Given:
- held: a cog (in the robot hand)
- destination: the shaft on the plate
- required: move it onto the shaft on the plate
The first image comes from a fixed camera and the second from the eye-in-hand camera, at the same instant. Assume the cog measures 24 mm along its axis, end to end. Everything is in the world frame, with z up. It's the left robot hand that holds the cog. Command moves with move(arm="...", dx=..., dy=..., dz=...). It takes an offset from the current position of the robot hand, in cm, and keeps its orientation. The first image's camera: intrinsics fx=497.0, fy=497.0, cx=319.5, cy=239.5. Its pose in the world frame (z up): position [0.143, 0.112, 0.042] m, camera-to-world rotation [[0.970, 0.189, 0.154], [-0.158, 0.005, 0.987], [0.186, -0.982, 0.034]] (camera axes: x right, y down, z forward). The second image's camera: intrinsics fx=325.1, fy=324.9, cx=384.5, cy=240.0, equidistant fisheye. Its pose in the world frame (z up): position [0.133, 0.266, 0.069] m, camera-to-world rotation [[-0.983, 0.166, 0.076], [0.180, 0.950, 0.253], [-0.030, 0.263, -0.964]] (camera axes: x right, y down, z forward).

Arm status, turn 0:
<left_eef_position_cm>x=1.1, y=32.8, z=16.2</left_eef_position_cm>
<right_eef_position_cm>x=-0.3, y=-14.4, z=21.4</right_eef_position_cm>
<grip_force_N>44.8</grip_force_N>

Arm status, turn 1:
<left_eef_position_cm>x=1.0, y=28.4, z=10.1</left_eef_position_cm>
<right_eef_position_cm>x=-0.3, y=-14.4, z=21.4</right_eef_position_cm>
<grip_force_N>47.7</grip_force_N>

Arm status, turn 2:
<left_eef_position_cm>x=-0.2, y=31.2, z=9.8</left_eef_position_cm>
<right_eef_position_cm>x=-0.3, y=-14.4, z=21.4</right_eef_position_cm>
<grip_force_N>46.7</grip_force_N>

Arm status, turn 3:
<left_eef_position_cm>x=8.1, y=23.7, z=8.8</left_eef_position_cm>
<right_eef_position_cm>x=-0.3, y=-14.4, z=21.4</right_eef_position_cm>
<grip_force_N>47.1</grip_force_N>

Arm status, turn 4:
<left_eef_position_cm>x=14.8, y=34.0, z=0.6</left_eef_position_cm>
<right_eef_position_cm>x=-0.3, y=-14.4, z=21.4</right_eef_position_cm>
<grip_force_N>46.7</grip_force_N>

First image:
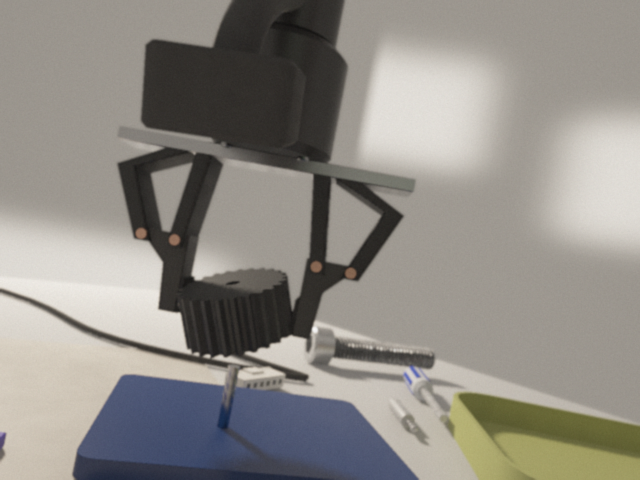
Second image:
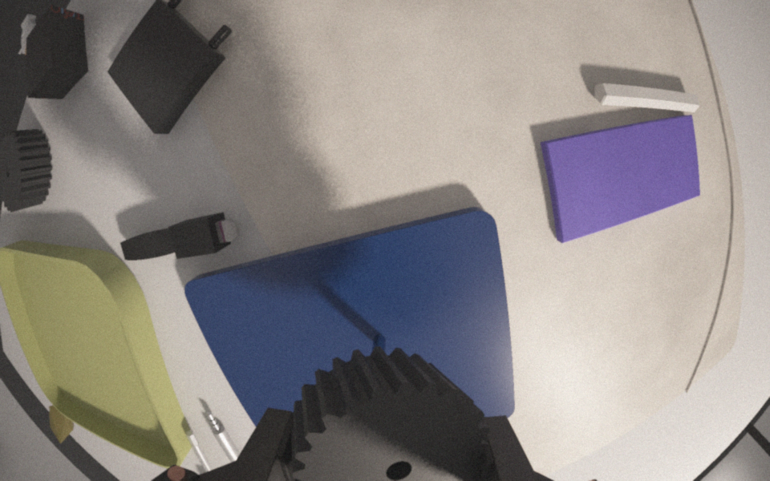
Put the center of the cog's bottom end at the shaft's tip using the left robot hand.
move(arm="left", dx=0.0, dy=-0.3, dz=-1.4)
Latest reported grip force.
46.7 N
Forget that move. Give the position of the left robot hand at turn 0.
x=1.1, y=32.8, z=16.2
